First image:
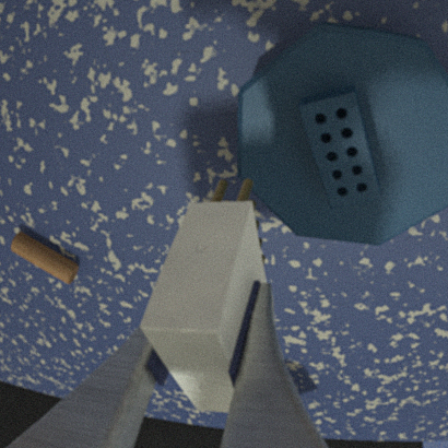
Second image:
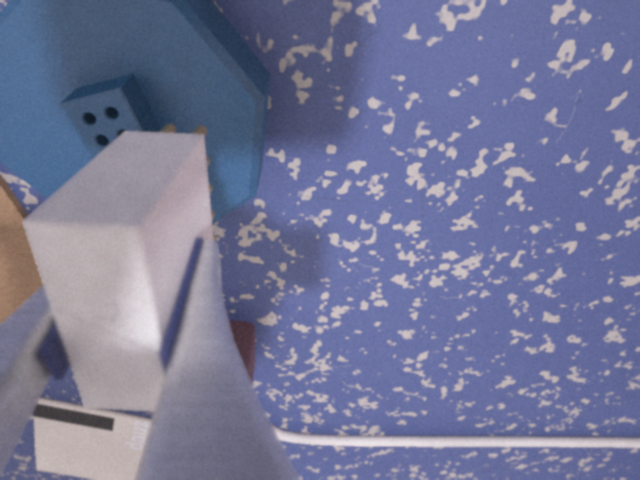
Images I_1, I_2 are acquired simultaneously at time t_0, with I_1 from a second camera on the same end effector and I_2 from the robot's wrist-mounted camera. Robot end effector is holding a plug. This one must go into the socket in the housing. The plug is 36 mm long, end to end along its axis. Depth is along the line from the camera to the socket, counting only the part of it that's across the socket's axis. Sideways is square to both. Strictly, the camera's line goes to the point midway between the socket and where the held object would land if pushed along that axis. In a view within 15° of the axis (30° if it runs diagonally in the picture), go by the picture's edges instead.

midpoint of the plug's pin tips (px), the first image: (243, 223)
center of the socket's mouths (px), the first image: (341, 154)
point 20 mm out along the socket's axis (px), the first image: (339, 193)
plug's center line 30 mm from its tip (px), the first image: (212, 344)
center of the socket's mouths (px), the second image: (124, 159)
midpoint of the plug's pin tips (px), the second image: (192, 187)
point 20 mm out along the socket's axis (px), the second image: (88, 212)
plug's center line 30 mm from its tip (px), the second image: (129, 294)
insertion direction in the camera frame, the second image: [0.02, -0.63, 0.78]
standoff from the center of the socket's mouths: 20.8 mm
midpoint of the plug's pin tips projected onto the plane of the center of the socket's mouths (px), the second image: (214, 133)
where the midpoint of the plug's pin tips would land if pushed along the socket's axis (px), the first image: (262, 179)
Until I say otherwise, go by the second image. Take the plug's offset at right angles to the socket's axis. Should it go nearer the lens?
No
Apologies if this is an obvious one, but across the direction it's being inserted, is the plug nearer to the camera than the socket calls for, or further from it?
nearer
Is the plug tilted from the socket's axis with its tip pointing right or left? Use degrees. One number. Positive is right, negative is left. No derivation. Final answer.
5
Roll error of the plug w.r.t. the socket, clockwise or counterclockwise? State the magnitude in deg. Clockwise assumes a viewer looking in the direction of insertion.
clockwise, 16°
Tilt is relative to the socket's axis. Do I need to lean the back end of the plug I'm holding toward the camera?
No.
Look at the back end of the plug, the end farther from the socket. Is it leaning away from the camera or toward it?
Toward it
